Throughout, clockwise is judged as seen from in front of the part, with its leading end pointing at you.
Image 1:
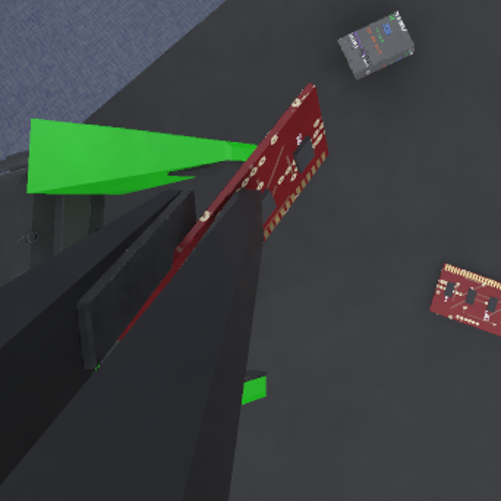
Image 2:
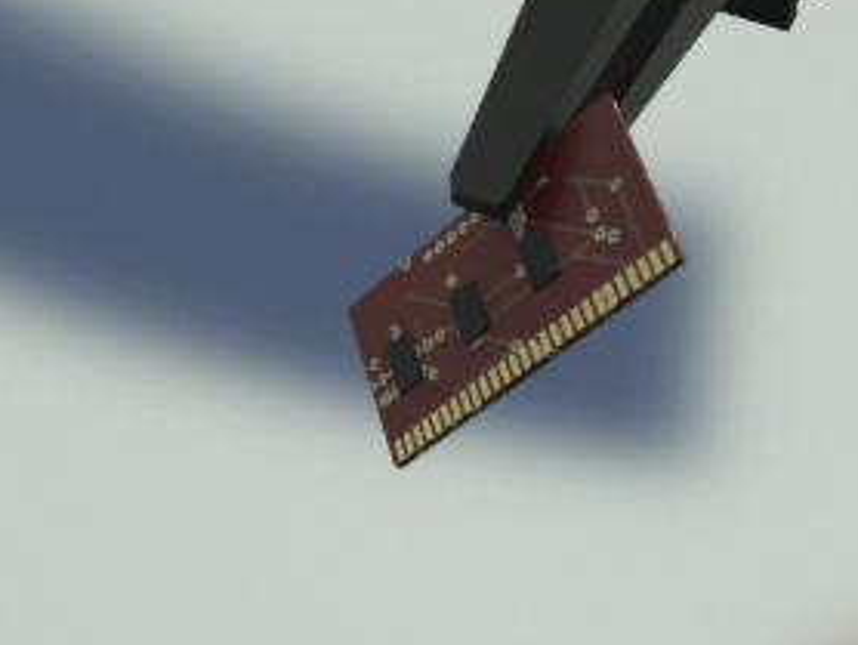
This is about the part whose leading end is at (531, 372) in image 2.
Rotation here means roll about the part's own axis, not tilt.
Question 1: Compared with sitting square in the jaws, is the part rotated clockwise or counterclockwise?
Counterclockwise
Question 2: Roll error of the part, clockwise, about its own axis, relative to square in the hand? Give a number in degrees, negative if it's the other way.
-31
